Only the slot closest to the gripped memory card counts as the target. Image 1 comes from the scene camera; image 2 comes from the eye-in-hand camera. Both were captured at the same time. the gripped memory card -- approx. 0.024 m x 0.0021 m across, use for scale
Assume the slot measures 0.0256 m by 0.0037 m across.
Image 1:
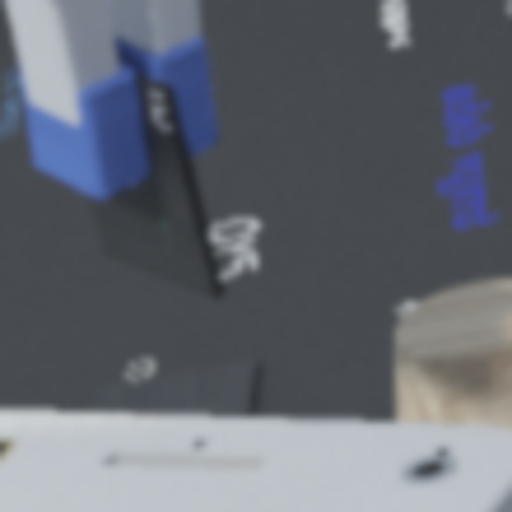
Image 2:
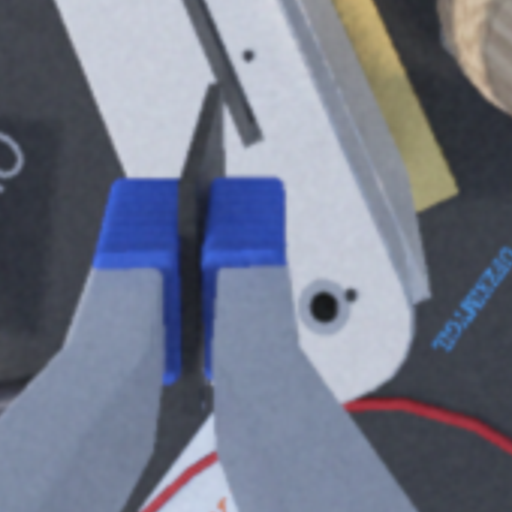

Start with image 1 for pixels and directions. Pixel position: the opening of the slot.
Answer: x=184, y=461

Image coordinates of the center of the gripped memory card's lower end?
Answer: x=164, y=275

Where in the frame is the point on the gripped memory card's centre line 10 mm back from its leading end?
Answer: x=147, y=211

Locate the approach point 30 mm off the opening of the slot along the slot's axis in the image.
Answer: x=128, y=273

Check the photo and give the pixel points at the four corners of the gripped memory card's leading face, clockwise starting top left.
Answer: x=104, y=256, x=116, y=249, x=226, y=293, x=215, y=300

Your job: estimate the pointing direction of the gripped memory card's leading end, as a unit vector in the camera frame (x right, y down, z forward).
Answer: [0.10, 0.80, 0.59]

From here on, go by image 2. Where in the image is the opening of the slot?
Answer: x=222, y=67

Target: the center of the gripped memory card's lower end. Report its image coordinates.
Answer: x=218, y=173

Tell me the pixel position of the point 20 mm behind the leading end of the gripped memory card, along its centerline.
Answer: x=201, y=245

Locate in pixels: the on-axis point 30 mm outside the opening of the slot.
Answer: x=203, y=128

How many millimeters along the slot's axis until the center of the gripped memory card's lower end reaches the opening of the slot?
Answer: 30.1 mm

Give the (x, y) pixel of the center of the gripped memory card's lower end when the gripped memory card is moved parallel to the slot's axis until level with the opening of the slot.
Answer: x=234, y=104

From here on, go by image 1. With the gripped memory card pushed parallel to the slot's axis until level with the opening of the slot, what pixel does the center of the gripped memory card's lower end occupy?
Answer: x=220, y=464

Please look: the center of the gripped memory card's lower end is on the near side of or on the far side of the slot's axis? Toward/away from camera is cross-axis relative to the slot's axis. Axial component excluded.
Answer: near side

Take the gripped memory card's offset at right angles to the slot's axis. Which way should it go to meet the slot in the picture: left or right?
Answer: Left

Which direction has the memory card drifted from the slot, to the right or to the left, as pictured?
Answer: It has drifted to the right.

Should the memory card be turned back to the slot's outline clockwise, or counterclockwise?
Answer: counterclockwise

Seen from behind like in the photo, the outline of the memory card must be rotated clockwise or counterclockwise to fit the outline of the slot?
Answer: counterclockwise
